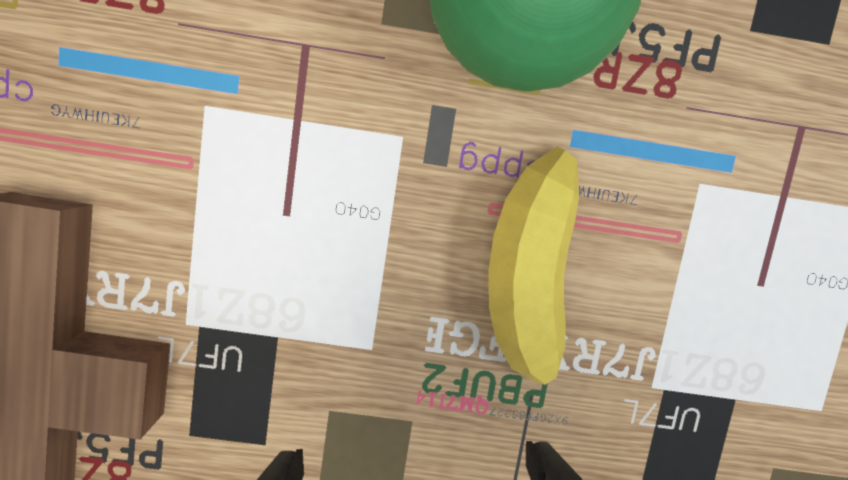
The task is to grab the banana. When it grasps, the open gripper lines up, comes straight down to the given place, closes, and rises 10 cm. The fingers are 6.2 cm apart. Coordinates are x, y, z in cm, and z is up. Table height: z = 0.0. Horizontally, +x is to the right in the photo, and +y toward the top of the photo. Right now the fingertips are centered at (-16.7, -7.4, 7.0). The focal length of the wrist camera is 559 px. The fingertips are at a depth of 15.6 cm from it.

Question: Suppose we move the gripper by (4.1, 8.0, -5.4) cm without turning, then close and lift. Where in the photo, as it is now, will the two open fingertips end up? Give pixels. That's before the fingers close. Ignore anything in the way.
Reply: (440, 162) and (615, 158)

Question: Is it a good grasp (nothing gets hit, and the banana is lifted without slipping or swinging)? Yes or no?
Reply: No
